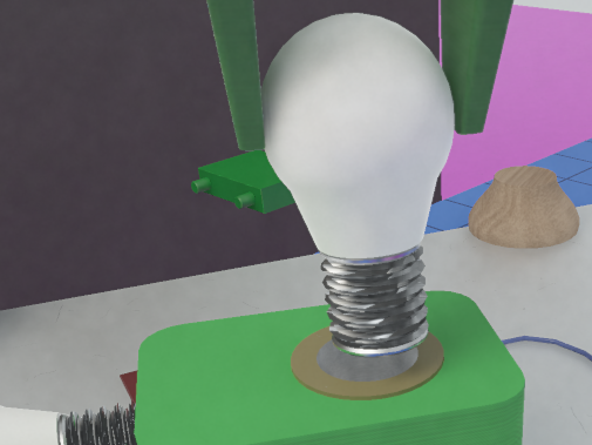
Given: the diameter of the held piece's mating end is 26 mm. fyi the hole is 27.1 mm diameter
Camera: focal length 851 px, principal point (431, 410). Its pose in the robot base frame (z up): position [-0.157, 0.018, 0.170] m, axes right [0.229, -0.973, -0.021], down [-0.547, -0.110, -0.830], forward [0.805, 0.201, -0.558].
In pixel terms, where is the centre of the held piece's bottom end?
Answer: (380, 337)

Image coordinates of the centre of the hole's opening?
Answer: (367, 354)

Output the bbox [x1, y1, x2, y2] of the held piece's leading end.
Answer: [335, 319, 425, 357]

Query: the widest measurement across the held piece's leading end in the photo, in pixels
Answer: 91 px

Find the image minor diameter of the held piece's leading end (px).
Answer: 37 px

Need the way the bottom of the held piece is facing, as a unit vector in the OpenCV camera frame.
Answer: [0.07, 0.87, 0.49]

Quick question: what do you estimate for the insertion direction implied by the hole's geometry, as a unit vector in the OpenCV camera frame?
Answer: [0.02, 0.83, 0.56]

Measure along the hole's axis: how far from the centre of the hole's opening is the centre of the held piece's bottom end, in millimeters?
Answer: 7.0 mm

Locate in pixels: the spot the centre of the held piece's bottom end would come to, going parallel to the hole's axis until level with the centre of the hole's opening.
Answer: (381, 360)

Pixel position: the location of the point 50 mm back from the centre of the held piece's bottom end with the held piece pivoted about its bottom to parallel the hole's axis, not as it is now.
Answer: (368, 143)

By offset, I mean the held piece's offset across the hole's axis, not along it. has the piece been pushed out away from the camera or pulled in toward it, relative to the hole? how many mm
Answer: pulled in toward the camera, 3.7 mm

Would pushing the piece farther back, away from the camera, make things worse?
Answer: No

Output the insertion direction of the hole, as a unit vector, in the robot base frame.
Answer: [0.00, 0.00, -1.00]

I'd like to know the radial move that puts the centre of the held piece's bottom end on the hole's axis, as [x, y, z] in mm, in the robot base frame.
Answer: [2.4, 4.7, 0.0]

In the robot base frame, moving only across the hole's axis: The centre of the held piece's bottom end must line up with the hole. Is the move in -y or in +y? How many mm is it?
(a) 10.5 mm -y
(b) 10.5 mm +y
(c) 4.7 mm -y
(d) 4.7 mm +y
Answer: d

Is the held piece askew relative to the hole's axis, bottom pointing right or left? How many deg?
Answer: right, 2 degrees

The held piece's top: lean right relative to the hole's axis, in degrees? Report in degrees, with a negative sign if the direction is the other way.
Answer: -2

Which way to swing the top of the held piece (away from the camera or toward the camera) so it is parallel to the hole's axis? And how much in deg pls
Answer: toward, 5 degrees

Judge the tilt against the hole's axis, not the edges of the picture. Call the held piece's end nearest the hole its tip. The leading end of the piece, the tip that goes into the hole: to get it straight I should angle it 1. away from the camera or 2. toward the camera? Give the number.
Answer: 1

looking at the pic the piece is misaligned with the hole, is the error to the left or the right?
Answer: to the right

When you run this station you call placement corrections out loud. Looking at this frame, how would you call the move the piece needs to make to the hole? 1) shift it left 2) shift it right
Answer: 1
